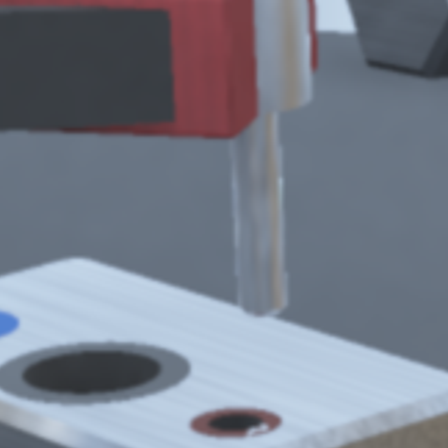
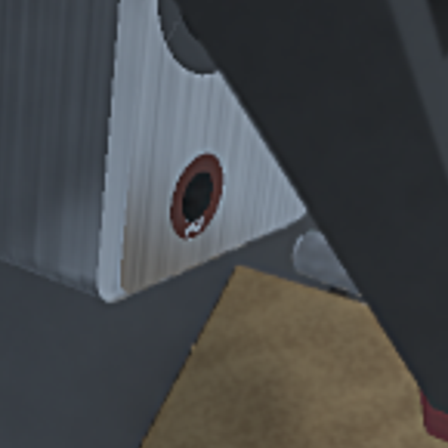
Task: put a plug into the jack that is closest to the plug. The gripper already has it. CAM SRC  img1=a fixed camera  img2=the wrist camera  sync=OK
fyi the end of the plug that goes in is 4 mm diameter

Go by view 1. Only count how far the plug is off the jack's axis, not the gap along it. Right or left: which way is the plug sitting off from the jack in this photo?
right

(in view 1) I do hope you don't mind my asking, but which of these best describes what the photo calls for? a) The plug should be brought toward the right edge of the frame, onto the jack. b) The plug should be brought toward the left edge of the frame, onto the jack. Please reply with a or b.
b

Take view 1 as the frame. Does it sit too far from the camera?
No.

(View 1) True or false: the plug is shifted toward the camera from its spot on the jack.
True

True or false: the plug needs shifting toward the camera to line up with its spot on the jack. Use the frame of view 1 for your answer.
False
